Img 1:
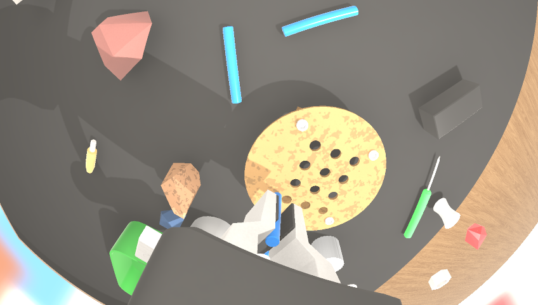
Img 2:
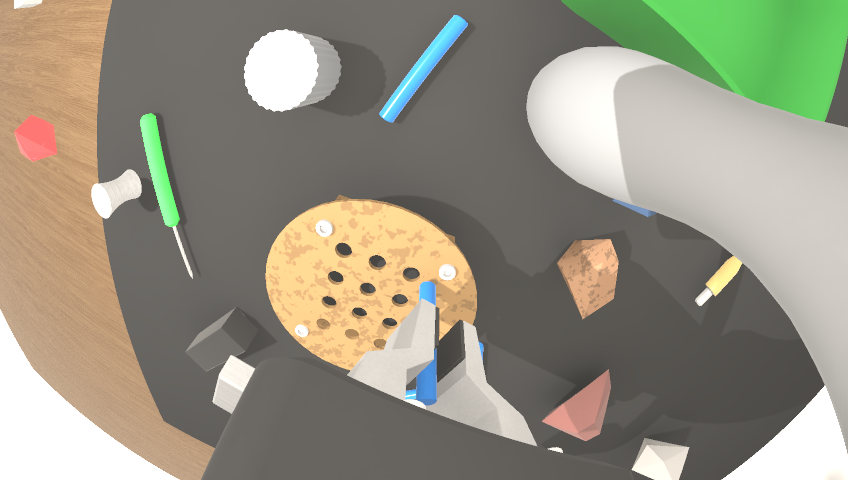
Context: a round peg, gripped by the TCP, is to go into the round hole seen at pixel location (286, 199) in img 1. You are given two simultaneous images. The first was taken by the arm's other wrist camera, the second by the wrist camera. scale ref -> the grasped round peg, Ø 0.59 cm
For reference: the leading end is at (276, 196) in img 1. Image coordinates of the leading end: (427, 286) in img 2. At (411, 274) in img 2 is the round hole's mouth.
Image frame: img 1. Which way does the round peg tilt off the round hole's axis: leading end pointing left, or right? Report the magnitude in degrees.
1 degree right
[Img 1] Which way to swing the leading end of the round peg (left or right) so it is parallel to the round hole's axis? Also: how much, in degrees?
1 degree left
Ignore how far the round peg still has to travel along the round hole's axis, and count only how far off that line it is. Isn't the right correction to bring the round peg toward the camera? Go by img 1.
No
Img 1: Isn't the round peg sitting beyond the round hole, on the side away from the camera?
No
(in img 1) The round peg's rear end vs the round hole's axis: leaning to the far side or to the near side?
Near side
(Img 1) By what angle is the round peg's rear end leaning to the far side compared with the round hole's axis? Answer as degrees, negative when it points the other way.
-13
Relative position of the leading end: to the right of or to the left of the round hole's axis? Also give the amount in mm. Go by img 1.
5.8 mm left
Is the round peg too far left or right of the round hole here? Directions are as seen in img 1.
left
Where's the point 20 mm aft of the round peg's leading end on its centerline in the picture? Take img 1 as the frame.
(275, 213)
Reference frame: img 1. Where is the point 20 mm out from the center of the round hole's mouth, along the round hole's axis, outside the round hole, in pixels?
(287, 222)
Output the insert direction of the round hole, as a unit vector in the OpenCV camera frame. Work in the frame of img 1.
[0.04, -0.44, 0.90]
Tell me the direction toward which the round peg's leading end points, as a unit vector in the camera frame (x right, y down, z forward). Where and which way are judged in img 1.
[0.07, -0.24, 0.97]
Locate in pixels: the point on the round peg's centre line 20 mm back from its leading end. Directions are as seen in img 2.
(427, 332)
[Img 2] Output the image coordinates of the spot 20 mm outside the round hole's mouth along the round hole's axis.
(405, 310)
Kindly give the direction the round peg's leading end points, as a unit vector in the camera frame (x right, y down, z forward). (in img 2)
[0.02, -0.64, 0.77]
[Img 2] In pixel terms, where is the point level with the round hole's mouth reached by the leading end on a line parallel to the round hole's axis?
(427, 283)
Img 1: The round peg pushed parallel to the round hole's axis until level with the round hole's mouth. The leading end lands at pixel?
(276, 194)
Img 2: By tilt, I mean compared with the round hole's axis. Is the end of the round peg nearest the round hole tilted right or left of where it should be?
left
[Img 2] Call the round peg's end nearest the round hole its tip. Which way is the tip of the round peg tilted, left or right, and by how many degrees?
Left, 3 degrees
